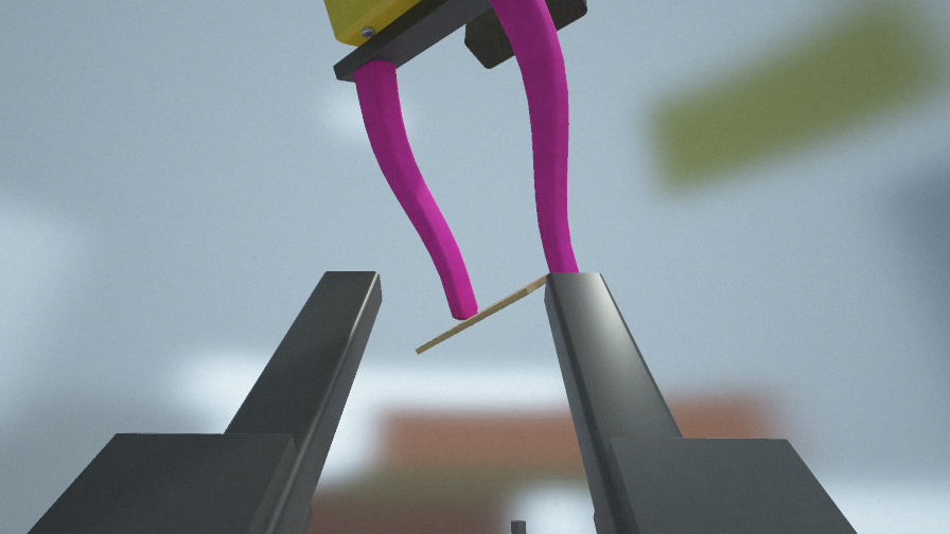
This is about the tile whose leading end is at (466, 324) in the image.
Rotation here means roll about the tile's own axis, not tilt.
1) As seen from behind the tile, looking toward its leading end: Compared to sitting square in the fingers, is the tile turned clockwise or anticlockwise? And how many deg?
Clockwise, 16°
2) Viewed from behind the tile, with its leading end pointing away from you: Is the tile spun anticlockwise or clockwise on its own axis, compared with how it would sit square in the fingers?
Clockwise
